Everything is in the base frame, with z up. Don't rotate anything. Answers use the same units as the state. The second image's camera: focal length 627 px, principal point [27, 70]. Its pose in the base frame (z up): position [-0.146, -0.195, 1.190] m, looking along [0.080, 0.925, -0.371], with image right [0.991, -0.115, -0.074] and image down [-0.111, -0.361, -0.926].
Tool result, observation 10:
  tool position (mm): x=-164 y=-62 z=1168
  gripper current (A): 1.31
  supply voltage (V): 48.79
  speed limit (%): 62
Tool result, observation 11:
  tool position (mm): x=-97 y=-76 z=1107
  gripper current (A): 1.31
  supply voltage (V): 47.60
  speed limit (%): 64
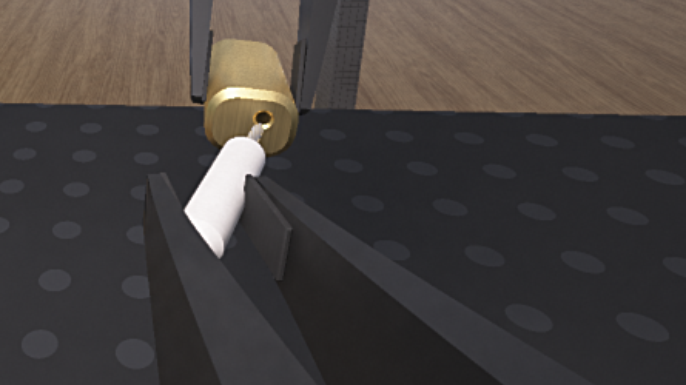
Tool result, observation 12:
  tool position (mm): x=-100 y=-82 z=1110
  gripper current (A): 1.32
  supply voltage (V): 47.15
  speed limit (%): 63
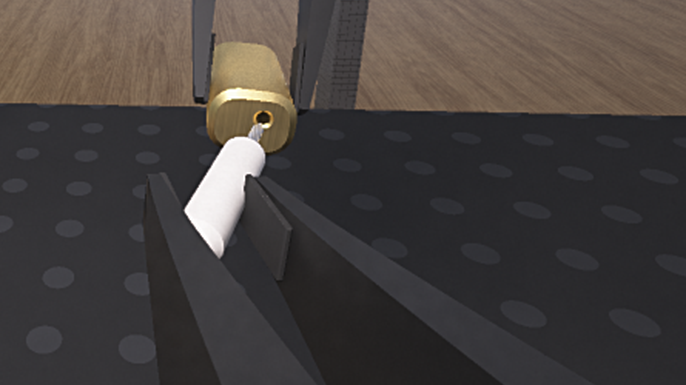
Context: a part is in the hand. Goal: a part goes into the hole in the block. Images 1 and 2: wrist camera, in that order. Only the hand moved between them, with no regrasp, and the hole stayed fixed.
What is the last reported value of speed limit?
63%
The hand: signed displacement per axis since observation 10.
x=64 y=-20 z=-58
